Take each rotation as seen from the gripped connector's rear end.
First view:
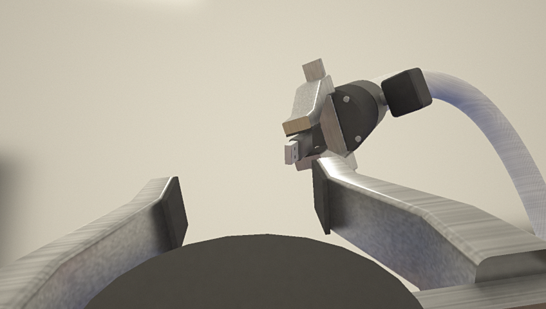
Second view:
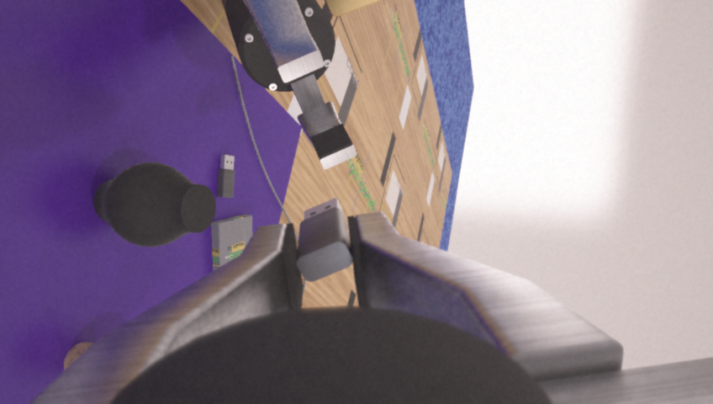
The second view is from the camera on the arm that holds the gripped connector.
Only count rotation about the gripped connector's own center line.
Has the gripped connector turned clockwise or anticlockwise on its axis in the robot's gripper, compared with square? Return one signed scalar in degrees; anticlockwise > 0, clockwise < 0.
17
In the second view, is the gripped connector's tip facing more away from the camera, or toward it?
away
